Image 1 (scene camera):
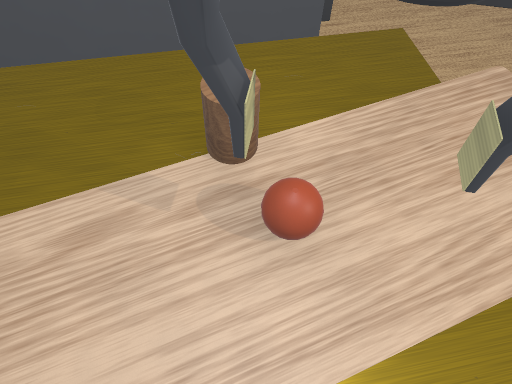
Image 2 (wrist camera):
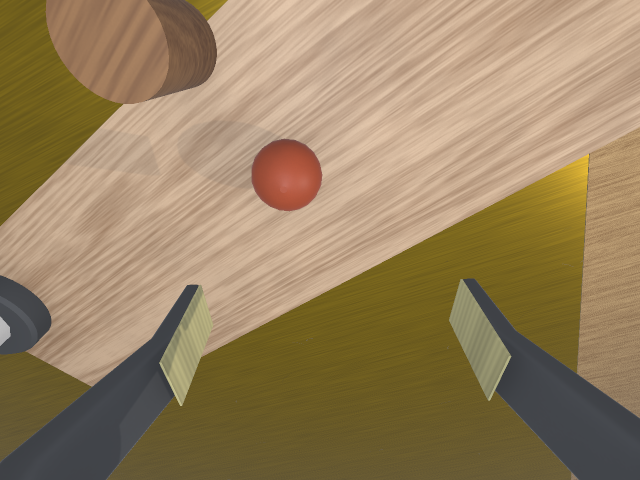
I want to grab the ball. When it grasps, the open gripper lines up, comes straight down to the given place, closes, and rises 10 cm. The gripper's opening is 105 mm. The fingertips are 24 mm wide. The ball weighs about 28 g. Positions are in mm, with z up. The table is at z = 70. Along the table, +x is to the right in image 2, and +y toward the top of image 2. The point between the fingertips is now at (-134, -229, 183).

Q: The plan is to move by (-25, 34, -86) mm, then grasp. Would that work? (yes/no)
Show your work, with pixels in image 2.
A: Open fingertips: (199, 164) and (372, 160)
Their height above the table: 27 mm
Way in: clear.
The fingers overlap it by 18 mm from their tips.
Width at the pads: 43 mm
Once gripped, the pads press on it about 10° from head-on.
Weight: about 28 g
Center of mass: (287, 175), 10 mm horizontally from the middle of where it's gripped
The pads can hold that.
Answer: yes
